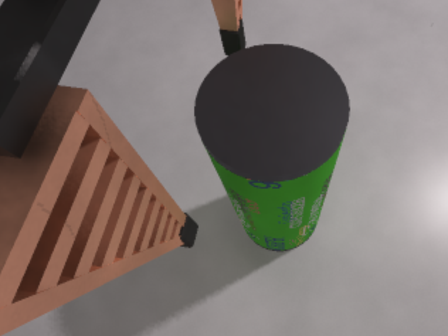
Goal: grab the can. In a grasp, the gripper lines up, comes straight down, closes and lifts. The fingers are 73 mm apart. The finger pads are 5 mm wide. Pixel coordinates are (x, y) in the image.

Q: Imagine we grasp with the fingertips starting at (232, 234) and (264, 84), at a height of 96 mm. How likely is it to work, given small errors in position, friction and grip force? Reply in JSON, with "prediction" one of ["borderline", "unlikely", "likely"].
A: {"prediction": "borderline"}
